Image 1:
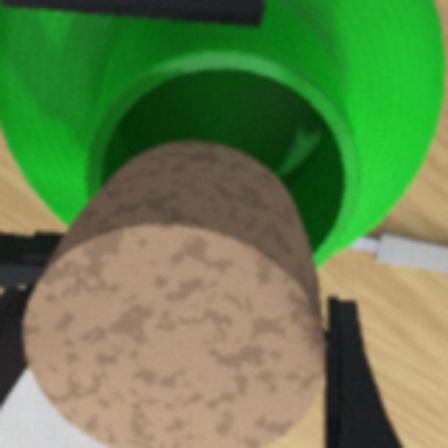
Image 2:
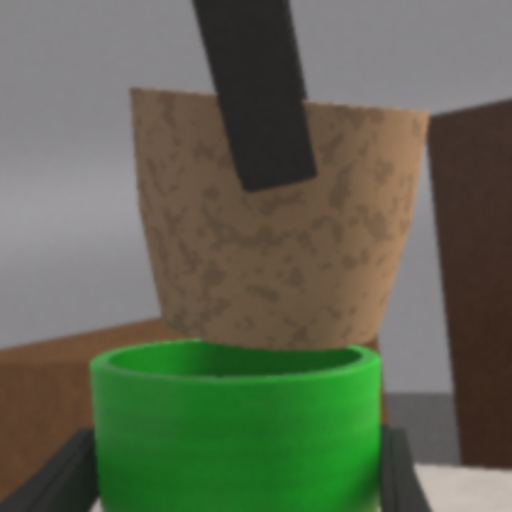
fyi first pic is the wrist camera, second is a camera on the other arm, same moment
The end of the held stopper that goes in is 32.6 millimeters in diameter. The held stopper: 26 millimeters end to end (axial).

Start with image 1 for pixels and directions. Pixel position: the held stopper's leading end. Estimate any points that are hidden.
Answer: [199, 233]
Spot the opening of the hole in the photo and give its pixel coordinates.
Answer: [224, 186]
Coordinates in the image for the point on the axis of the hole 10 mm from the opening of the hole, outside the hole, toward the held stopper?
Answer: [225, 219]
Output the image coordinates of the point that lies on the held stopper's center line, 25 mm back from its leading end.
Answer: [177, 347]
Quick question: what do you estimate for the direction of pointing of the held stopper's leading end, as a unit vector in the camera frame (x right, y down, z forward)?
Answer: [0.01, -0.60, 0.80]
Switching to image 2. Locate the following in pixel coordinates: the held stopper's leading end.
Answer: [271, 323]
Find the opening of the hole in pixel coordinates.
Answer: [237, 355]
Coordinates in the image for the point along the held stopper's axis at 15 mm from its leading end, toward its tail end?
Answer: [277, 200]
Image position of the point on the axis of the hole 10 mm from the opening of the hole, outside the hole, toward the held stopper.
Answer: [234, 277]
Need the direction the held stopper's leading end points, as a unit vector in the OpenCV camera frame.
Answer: [-0.08, 0.93, 0.35]
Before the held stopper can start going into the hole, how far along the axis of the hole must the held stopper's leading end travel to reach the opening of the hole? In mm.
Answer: 4.6 mm
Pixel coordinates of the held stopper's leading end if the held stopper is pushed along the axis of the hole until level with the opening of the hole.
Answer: [272, 359]
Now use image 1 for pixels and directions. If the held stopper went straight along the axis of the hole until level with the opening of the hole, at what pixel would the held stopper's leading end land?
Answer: [199, 217]
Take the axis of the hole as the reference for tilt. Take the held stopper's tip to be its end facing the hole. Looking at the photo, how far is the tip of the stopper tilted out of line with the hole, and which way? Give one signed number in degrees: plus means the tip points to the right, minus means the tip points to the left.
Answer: 6°
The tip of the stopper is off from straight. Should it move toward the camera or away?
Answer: away
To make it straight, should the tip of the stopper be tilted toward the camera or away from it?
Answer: The tip should be tilted 4° away from the camera.
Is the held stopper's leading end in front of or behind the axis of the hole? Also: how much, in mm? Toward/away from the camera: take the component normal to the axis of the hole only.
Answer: Behind, 4.8 mm
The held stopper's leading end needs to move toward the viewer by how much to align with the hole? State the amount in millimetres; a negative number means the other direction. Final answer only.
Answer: 4.8
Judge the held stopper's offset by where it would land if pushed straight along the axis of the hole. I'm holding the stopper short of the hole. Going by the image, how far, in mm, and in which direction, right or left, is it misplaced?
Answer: 3.4 mm, left
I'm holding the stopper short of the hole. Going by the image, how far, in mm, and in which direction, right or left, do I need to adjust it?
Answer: 3.4 mm, right
